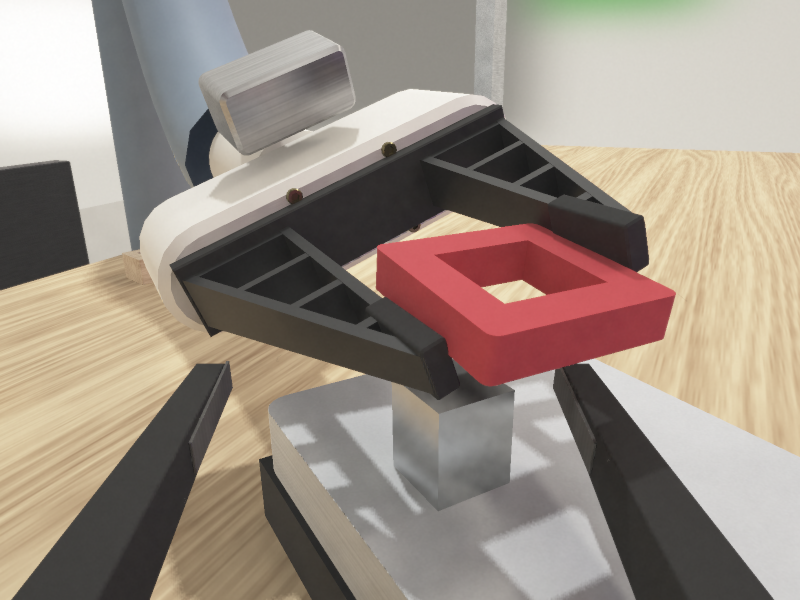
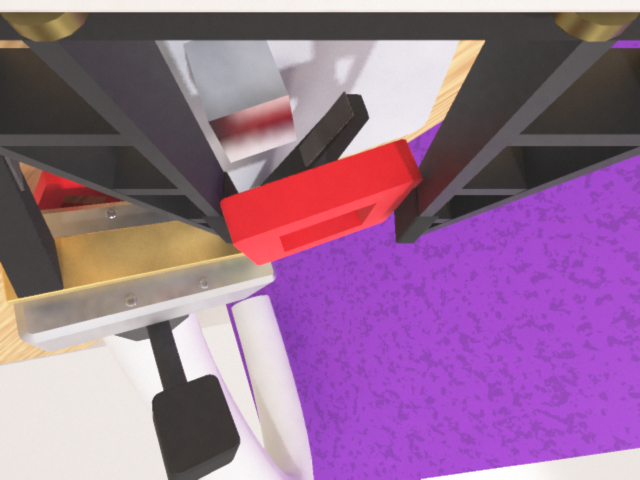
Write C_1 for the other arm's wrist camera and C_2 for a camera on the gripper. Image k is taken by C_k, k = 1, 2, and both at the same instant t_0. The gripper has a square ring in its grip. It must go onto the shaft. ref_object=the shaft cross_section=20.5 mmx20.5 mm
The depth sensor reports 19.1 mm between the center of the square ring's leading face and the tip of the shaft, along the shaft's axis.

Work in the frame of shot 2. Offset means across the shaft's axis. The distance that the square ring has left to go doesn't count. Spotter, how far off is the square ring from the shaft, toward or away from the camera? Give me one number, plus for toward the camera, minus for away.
-10.0 mm
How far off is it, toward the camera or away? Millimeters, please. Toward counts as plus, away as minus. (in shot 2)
-10.0 mm
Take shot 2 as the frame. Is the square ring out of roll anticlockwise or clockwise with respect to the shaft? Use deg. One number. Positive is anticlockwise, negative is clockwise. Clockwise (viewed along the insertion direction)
-2.0
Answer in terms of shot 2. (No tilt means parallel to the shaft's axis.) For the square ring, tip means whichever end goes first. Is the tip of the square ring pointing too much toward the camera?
Yes
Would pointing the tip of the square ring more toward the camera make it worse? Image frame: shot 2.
Yes
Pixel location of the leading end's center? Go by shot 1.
x=511, y=311
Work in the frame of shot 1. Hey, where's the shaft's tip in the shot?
x=451, y=383
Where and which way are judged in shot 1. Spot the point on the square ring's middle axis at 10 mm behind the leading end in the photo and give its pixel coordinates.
x=517, y=268
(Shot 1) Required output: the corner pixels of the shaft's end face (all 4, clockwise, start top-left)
x=391, y=376, x=462, y=357, x=514, y=390, x=438, y=413
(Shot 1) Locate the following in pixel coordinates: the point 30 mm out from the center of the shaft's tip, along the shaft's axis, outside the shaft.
x=453, y=258
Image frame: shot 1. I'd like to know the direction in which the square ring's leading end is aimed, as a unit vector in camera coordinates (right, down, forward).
[-0.04, 0.90, 0.44]
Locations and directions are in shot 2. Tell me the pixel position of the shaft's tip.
x=257, y=131
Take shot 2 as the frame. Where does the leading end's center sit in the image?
x=313, y=196
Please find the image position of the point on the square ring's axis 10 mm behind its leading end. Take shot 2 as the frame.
x=325, y=229
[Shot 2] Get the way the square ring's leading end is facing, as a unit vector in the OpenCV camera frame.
[-0.34, -0.93, 0.15]
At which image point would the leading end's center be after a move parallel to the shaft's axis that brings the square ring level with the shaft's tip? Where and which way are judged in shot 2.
x=291, y=140
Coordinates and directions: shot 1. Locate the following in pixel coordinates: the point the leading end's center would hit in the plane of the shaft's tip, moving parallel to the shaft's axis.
x=507, y=390
